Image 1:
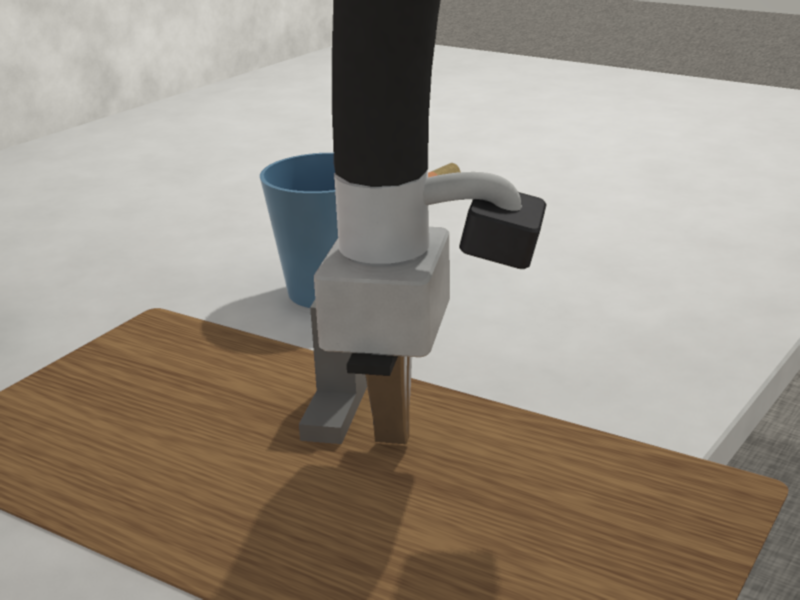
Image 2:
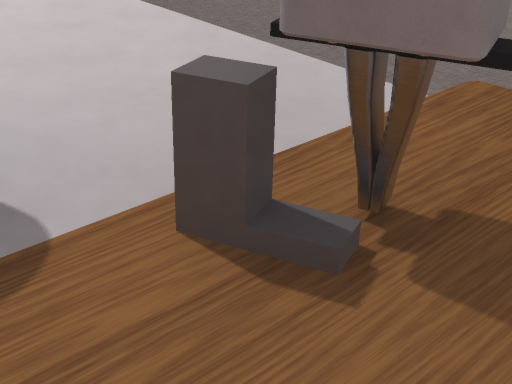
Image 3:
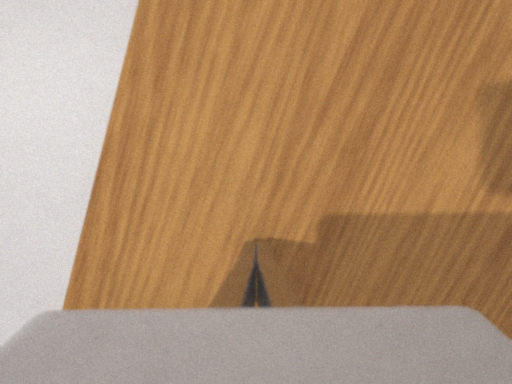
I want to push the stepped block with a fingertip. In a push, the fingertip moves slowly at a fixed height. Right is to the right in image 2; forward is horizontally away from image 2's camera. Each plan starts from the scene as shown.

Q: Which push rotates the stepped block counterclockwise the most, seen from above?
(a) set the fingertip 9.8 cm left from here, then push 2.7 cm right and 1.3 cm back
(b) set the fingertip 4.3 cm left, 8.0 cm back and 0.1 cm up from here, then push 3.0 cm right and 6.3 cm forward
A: (b)
